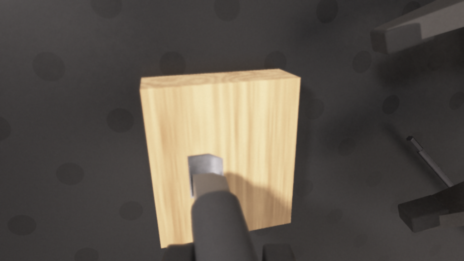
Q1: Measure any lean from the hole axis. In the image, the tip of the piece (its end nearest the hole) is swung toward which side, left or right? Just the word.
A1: right

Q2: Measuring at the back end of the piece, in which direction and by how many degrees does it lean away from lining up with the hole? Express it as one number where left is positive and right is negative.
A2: +5°

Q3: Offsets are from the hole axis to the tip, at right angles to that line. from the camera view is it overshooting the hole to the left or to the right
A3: to the left

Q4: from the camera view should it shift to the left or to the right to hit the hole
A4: to the right

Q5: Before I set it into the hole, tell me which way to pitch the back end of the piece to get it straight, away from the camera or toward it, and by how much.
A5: Toward the camera by 8°

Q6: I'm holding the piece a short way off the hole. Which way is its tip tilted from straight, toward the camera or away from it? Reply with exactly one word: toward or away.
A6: toward

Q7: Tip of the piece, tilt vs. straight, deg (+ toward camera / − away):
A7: 8°

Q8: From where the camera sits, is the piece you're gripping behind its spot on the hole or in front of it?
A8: Behind

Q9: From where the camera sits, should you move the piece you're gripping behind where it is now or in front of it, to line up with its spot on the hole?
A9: In front
